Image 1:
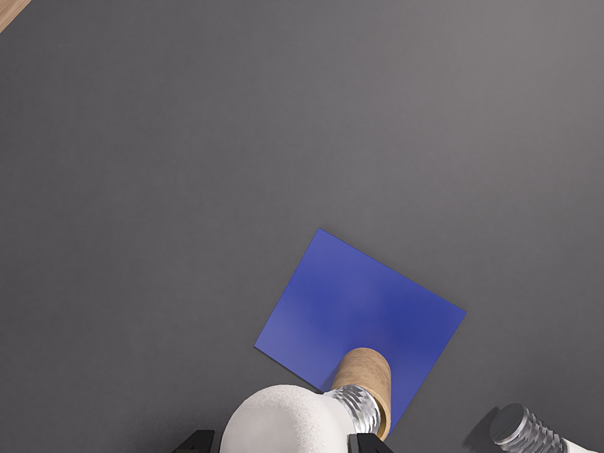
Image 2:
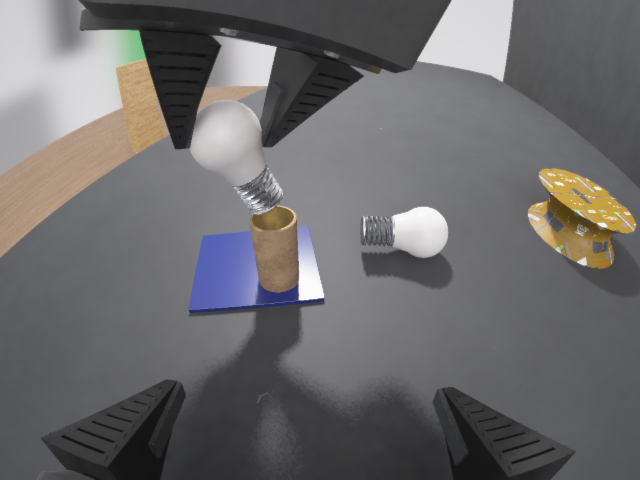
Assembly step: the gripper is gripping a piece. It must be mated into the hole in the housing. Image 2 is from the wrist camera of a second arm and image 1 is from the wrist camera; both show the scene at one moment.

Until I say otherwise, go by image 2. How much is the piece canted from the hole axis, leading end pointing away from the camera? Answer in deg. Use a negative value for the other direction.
3
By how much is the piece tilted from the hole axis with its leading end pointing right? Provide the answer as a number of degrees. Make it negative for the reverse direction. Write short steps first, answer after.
Leading end at (267, 202)
30 mm back along its center line: (231, 147)
If it were straight, that would be at (261, 137)
The difference has a component of 30.4 px left
At about 2.55 px/mm, that's 30.4 / 2.55 = 11.9 mm
Its back end leans asin(11.9 / 30) = 23° that way, so its leading end points right
Answer: 23
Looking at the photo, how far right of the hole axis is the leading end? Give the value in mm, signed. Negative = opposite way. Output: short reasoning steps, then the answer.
Leading end at (267, 202), hole at (272, 217)
Gap along the axis ≈ 5.6 mm
Pushed straight in, it lands at (268, 213)
Its miss has a component of 4.1 px left
Scale that way ≈ 2.26 px/mm
Offset = 4.1 / 2.26 = 1.8 mm
Answer: -1.8
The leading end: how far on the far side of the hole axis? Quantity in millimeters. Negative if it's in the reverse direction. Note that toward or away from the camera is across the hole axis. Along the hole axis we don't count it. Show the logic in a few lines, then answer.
Image 2: leading end at (267, 202), hole at (272, 217)
Image 1: leading end at (355, 413), hole at (356, 418)
Let g be the gap along the axis, d the offset away from image 2's camera, and s the offset to the right in image 2
s ≈ -1.8 mm
In image 2 it looks 6.9 mm out along the axis: 0.83 g + 0.55 d = 6.9
In image 1 it looks -1.3 mm out along the axis: 0.46 g - 0.84 d + 0.27 s = -1.3
Solving: g = 5.6 mm, d = 4.1 mm
Answer: 4.1
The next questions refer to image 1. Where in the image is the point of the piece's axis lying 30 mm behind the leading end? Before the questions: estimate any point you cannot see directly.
(297, 445)
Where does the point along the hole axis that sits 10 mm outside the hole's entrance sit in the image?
(353, 435)
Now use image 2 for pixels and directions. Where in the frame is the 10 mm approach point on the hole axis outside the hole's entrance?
(270, 197)
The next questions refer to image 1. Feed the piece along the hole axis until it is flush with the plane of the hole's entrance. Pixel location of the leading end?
(357, 404)
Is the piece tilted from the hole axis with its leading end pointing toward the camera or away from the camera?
Away
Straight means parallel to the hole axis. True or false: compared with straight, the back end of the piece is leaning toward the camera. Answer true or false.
true
